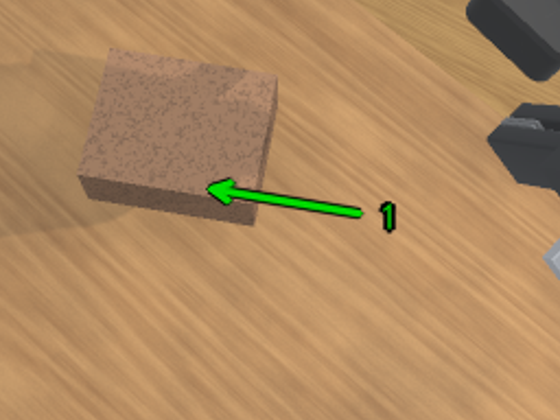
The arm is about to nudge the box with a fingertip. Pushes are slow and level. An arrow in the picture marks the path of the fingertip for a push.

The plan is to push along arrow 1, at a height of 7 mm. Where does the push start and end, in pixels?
From (358, 213) to (211, 189)

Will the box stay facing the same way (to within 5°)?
No
